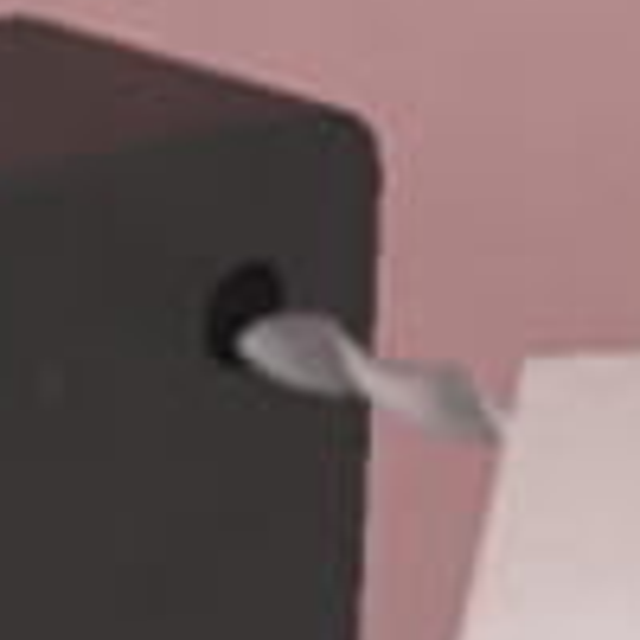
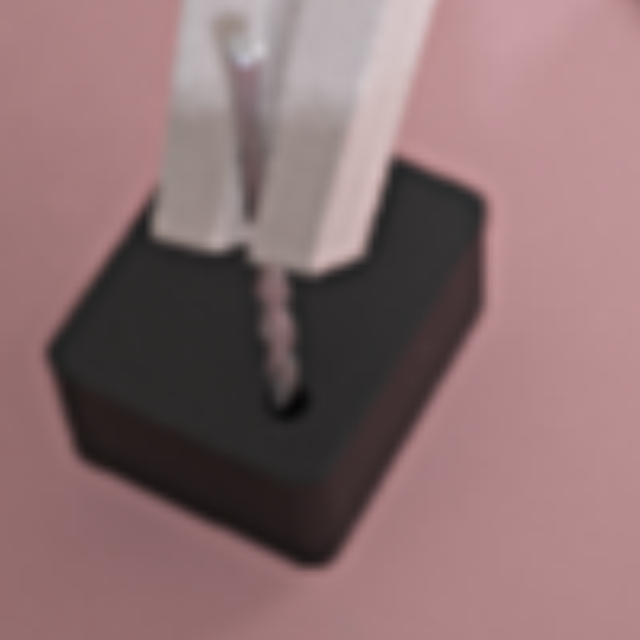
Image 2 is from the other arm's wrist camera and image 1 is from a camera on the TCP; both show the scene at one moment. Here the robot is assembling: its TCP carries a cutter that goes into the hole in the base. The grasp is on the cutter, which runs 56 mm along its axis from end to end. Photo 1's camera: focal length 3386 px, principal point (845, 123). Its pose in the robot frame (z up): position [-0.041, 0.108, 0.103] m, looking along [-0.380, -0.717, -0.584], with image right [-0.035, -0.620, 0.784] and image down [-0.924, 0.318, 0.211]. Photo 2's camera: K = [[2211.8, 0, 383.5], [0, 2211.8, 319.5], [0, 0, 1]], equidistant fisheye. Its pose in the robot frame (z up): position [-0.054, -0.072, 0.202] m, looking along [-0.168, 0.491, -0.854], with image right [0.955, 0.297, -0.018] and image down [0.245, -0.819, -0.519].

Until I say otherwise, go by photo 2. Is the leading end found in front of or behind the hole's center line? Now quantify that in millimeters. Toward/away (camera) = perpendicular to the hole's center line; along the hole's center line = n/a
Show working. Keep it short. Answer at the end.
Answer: Photo 2: leading end at (282, 393), hole at (287, 401)
Photo 1: leading end at (266, 334), hole at (248, 315)
Let g be the gap along the axis, d the offset away from photo 2's camera, and s the offset to the right in photo 2
s ≈ -0.4 mm
In photo 2 it looks 0.8 mm out along the axis: 0.49 g + 0.87 d = 0.8
In photo 1 it looks 0.9 mm out along the axis: 0.72 g - 0.35 d - 0.61 s = 0.9
Solving: g = 1.1 mm, d = 0.3 mm
Answer: 0.3 mm behind

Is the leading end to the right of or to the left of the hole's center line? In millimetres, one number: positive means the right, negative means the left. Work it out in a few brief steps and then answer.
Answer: Leading end at (282, 393), hole at (287, 401)
Gap along the axis ≈ 1.1 mm
Pushed straight in, it lands at (283, 398)
Its miss has a component of 4.0 px to the left
Scale that way ≈ 9.86 px/mm
Offset = 4.0 / 9.86 = 0.4 mm
Answer: -0.4
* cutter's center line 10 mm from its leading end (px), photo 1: (445, 400)
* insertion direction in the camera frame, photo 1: [-0.78, -0.21, 0.58]
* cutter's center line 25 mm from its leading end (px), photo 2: (267, 258)
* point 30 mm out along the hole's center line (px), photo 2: (269, 237)
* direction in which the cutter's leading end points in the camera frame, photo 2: [0.02, 0.52, 0.85]
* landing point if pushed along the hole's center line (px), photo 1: (247, 327)
